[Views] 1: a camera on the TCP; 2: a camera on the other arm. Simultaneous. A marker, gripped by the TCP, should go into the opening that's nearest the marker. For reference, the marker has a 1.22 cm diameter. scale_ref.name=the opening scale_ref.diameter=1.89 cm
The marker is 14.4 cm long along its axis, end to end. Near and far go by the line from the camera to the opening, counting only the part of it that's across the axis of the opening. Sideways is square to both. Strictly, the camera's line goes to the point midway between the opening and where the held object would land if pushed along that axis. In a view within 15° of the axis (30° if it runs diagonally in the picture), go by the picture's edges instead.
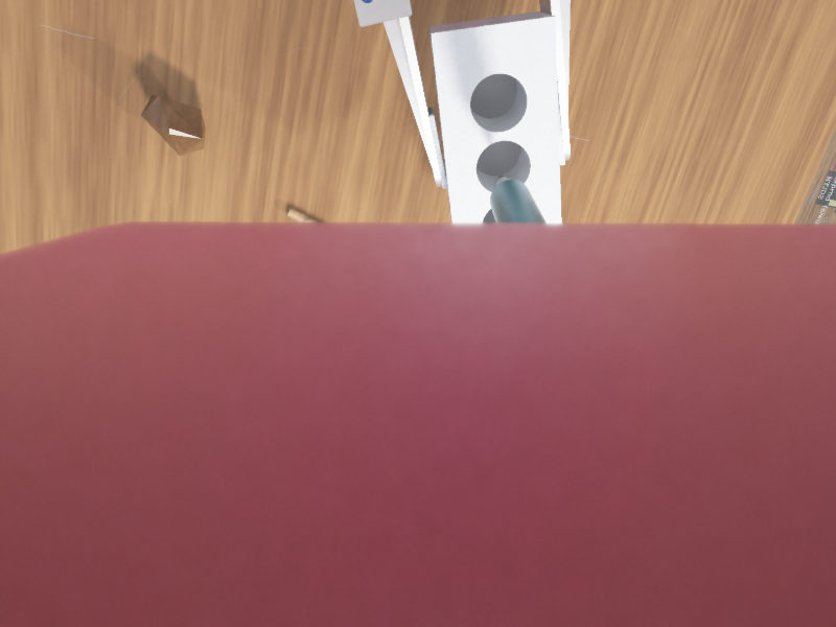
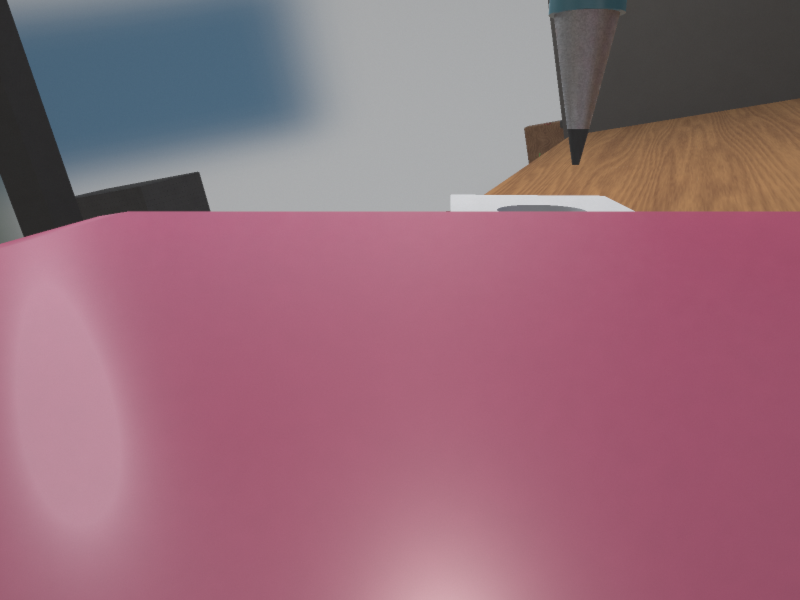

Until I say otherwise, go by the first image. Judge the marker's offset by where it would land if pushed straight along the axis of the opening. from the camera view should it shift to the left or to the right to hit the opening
to the right

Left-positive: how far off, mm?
2.0 mm

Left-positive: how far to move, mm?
-2.0 mm
